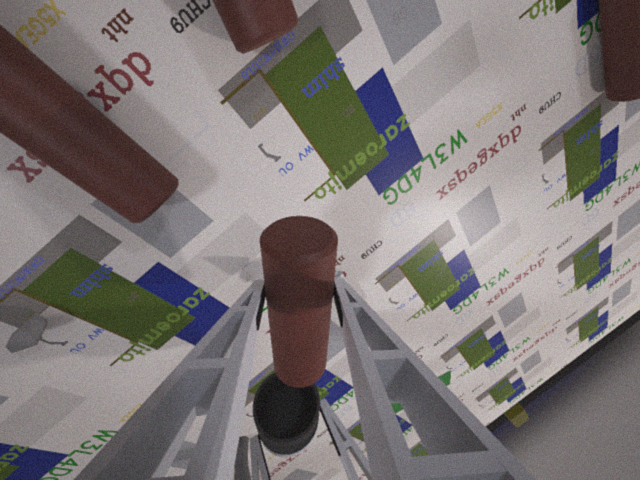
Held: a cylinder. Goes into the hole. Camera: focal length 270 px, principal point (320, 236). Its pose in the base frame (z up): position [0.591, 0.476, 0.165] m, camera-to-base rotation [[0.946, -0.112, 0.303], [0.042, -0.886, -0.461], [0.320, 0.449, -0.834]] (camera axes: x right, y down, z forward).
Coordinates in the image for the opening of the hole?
(286, 402)
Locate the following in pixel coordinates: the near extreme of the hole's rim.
(287, 438)
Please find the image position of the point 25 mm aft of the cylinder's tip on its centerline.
(300, 336)
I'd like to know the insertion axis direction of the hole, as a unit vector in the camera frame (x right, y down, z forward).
[-0.04, 0.78, 0.63]
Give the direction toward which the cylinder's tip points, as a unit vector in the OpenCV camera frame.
[-0.04, 0.81, 0.58]
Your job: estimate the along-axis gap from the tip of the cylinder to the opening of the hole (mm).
22
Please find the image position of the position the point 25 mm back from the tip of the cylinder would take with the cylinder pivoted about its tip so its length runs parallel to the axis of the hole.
(299, 339)
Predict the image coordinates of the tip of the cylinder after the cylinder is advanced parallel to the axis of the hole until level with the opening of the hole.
(300, 378)
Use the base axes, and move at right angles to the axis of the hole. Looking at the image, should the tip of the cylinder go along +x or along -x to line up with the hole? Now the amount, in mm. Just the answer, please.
11 mm -x
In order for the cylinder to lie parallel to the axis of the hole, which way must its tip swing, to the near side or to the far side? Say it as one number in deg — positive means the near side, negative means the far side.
-3
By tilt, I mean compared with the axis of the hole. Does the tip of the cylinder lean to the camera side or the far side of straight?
It leans to the camera side, by 3°.
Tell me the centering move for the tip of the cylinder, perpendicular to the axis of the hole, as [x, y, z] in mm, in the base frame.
[-11.3, -2.7, 10.6]
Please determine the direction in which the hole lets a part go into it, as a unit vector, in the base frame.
[0.06, -0.98, -0.19]
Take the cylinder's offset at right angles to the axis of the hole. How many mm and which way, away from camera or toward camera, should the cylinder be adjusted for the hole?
13 mm toward the camera.
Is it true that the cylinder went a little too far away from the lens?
Yes
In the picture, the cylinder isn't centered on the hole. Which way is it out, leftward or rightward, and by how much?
Rightward, 9 mm
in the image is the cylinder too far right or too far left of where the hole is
too far right
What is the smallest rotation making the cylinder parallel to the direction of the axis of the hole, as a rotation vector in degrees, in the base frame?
[3, 0, 1]
